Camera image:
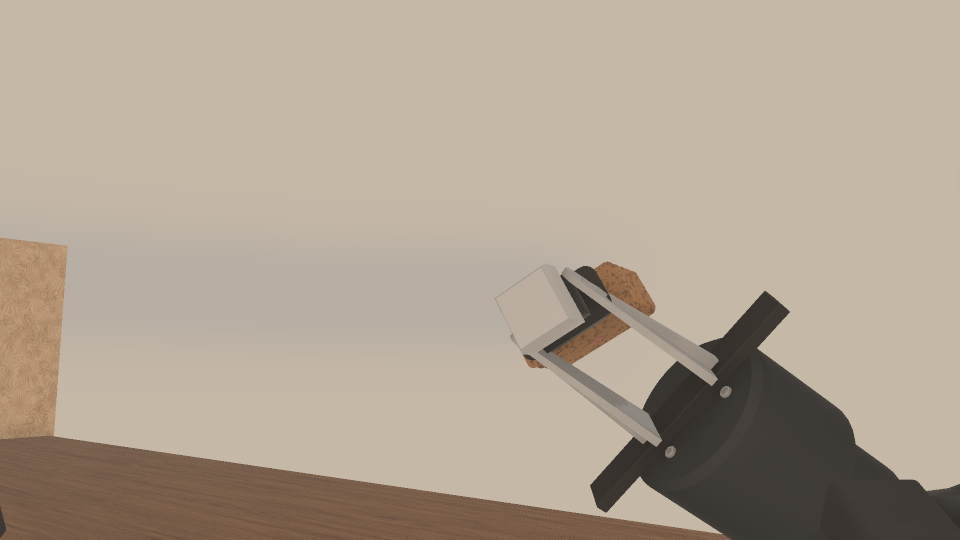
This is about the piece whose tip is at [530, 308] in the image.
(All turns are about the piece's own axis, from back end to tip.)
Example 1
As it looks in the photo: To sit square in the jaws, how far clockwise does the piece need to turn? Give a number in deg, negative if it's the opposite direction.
-17.6
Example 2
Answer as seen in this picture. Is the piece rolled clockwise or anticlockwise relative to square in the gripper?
Clockwise
